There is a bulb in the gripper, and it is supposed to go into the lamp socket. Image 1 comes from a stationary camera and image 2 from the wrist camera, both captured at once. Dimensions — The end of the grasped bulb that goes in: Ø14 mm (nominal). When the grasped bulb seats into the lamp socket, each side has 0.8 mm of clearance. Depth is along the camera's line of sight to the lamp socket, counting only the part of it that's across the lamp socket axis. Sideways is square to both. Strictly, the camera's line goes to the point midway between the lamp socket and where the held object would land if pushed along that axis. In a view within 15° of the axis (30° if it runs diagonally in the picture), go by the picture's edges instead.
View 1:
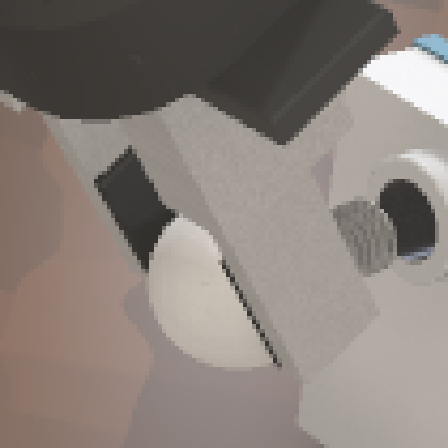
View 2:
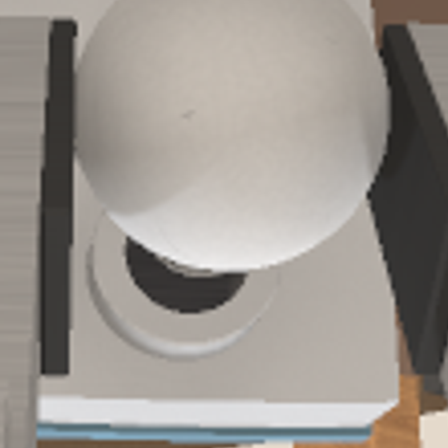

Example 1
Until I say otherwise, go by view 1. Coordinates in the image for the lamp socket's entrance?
(407, 220)
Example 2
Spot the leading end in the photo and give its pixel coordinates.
(370, 234)
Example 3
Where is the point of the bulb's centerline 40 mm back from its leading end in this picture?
(200, 294)
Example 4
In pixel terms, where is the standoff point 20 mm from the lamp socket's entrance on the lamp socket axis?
(319, 246)
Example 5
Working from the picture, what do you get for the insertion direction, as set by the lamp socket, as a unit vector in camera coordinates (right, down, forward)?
[0.89, -0.21, 0.41]
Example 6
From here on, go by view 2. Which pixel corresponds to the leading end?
(200, 223)
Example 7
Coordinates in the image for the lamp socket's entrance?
(188, 252)
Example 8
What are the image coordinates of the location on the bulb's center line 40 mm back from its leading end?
(240, 73)
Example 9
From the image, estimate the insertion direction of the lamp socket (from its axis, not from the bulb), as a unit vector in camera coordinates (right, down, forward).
[-0.07, 0.48, 0.87]
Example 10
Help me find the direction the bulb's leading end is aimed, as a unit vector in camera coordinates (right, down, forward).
[-0.01, 0.49, 0.87]
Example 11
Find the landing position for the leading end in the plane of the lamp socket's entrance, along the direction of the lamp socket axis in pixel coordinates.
(190, 245)
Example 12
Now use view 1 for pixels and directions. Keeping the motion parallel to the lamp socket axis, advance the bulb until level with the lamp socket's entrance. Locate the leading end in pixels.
(405, 224)
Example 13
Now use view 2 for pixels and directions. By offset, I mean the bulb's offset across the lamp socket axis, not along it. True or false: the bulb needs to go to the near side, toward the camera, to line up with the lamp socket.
True
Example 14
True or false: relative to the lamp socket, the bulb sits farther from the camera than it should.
True
